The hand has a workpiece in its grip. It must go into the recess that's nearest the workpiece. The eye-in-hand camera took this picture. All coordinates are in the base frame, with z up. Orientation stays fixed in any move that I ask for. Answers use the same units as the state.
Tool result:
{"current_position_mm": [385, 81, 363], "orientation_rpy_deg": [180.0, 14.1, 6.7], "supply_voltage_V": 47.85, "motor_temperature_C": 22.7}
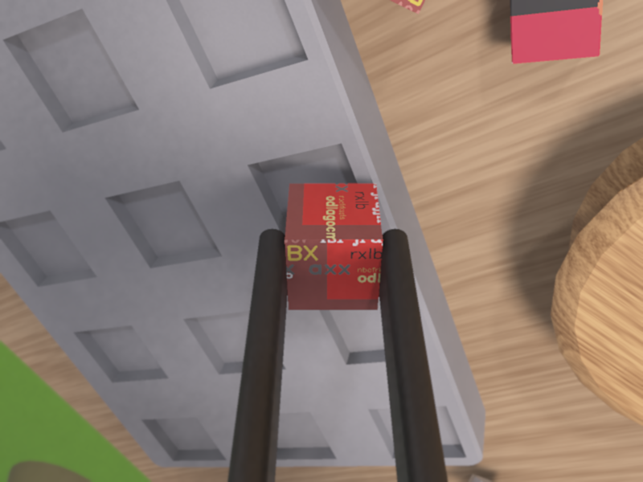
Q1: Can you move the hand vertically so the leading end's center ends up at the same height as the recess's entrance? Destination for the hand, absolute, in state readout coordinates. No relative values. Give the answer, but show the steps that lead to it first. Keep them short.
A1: Now at [385, 81, 363]
Move by [0, 0, -5]
x: 385 + 0 = 385
y: 81 + 0 = 81
z: 363 - 5 = 358
Answer: [385, 81, 358]
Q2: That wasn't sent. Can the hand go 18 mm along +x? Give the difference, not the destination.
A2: [18, 0, 0]
